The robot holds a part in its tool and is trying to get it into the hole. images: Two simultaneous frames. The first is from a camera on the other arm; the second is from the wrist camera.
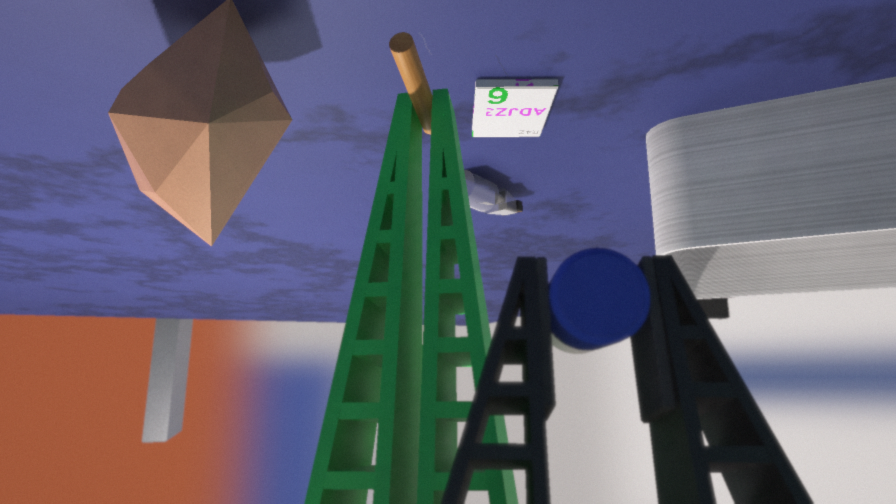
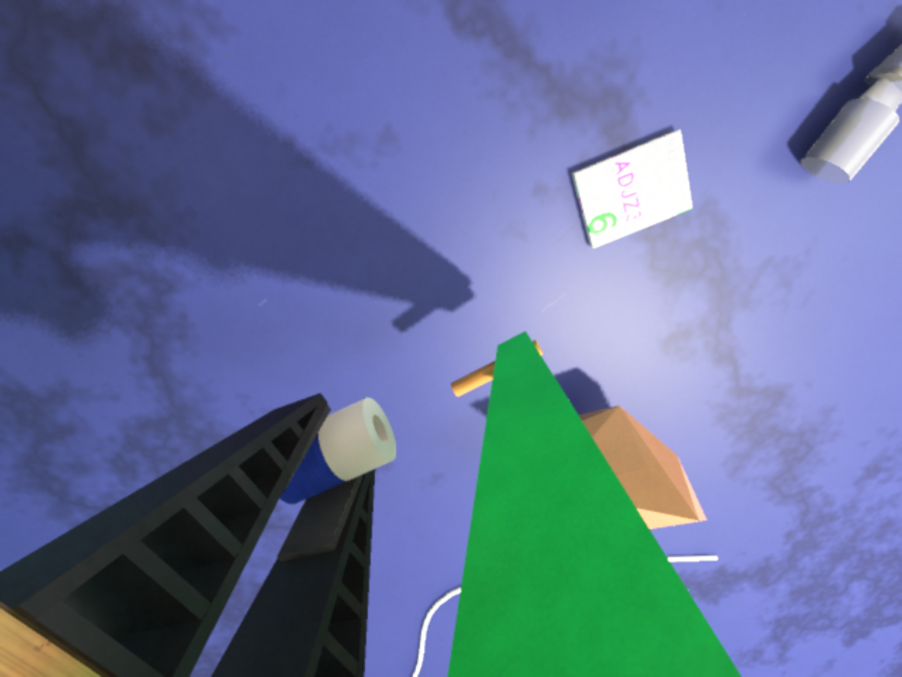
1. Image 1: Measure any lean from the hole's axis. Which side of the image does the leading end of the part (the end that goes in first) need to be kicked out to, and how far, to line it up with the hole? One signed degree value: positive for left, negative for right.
-5°
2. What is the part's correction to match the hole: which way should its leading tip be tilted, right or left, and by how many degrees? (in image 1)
Right, 5 degrees
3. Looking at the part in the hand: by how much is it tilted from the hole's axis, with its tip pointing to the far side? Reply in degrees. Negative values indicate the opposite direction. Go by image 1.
6
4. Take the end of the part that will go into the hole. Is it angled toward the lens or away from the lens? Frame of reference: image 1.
Away from the lens
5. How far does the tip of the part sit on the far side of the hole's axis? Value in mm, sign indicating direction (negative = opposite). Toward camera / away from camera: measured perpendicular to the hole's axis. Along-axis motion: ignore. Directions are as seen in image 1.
65.4
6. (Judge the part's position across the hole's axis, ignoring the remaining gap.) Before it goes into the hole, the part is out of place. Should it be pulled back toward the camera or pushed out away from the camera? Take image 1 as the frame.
Pulled back
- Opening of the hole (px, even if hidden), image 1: (575, 315)
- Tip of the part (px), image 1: (401, 42)
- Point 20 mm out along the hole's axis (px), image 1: (561, 326)
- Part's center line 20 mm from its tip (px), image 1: (420, 94)
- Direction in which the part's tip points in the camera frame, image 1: [-0.17, -0.32, -0.93]
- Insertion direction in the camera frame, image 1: [-0.07, -0.24, -0.97]
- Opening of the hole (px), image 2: (380, 428)
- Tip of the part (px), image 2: (454, 389)
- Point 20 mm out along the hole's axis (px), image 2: (466, 389)
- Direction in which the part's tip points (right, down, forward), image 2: [-0.86, 0.46, 0.22]
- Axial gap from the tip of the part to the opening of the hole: 6.9 mm
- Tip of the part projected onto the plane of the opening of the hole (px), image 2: (438, 397)
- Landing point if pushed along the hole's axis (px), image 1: (395, 22)
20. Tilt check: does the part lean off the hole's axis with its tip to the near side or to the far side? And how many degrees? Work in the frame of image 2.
8° to the far side
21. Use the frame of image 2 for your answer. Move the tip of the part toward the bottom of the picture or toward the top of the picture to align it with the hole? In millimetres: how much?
1.2 mm down
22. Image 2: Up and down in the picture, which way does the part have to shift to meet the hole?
Down
